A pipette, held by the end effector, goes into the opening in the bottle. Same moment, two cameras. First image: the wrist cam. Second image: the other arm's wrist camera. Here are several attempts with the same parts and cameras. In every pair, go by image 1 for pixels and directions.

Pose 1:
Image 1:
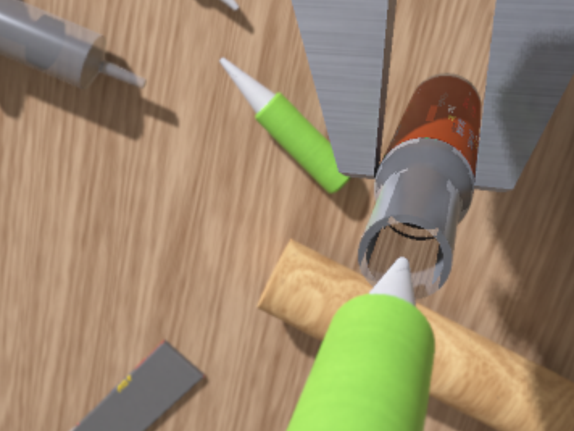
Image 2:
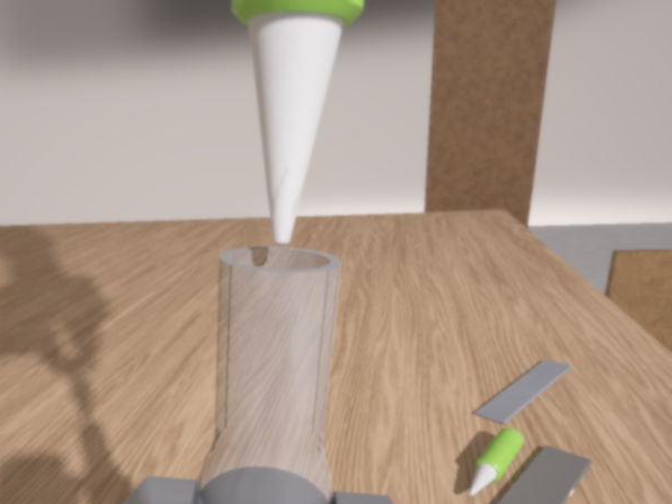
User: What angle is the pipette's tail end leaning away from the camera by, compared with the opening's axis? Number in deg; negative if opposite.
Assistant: 0

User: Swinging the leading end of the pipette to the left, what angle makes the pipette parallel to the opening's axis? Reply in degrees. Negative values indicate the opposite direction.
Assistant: 0

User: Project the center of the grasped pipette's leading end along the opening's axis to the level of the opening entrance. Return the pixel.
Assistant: [404, 257]

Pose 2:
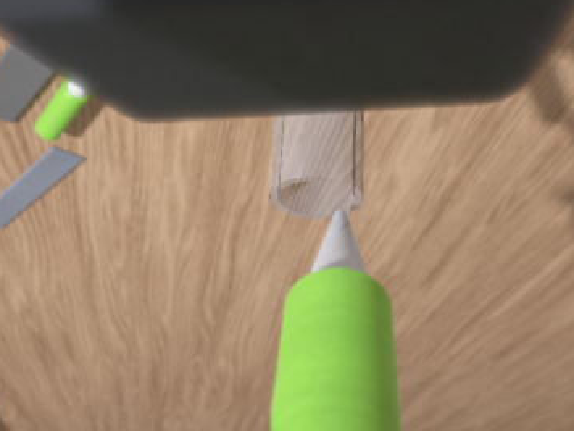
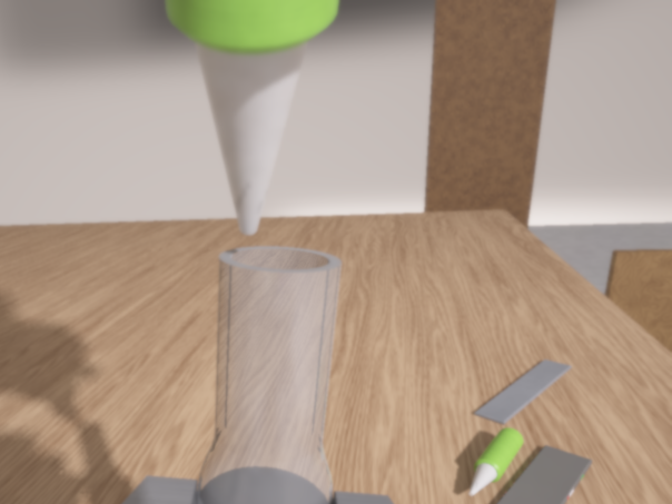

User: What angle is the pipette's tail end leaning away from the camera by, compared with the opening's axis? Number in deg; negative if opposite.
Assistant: -34

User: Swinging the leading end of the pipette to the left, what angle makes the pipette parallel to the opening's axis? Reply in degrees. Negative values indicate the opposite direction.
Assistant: 1

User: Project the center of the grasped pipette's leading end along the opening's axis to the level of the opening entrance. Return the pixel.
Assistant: [341, 194]

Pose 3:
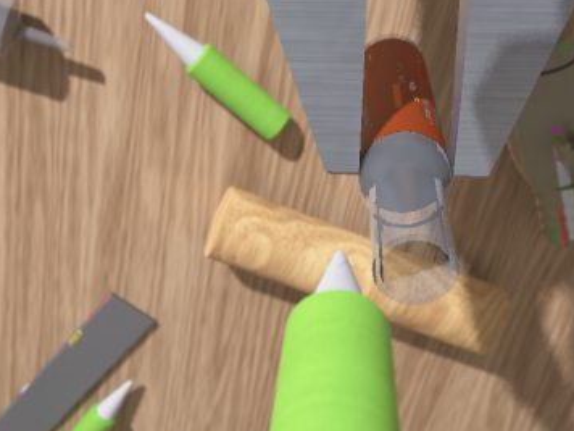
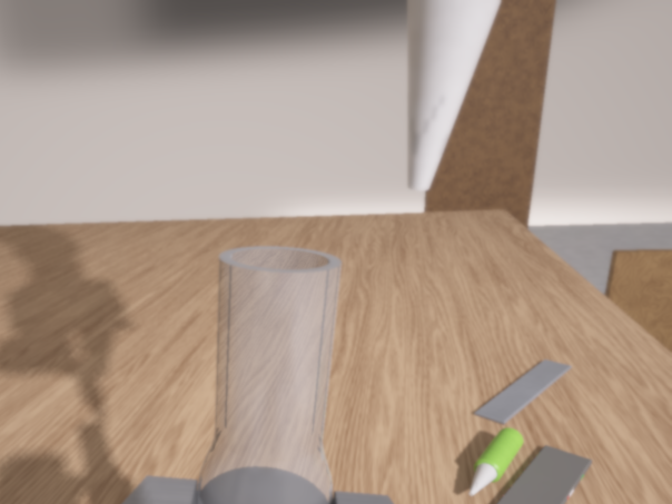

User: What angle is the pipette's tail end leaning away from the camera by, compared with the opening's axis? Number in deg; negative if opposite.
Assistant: -8

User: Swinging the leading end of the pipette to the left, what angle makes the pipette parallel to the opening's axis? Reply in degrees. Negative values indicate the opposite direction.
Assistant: -1

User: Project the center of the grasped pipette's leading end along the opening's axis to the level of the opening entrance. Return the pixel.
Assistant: [340, 225]

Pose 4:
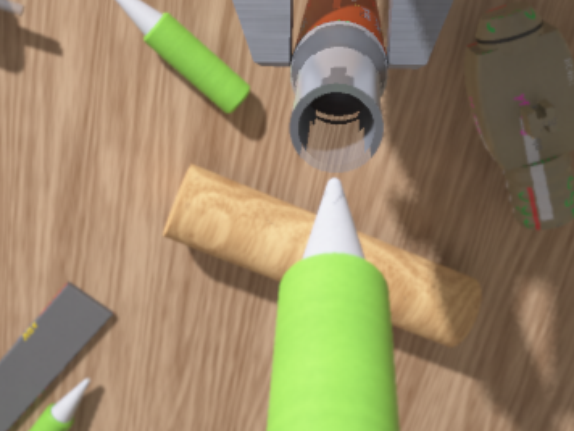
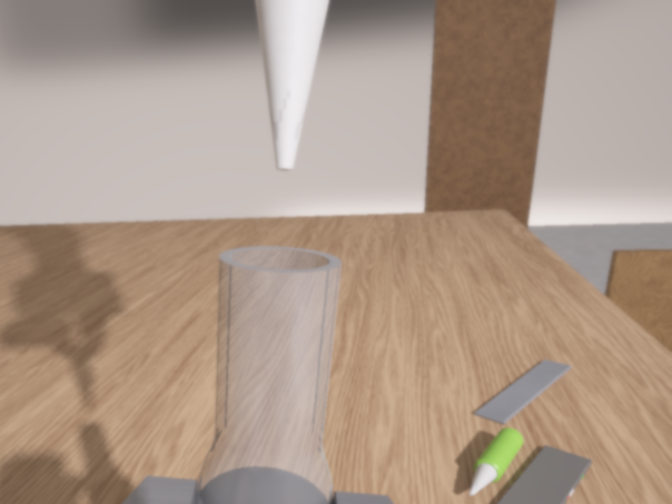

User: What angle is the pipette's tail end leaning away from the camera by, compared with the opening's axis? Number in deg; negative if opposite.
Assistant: 11

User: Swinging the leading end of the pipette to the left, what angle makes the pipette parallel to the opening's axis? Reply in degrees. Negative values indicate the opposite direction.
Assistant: -1

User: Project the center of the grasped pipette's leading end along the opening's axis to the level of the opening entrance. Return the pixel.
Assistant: [335, 159]
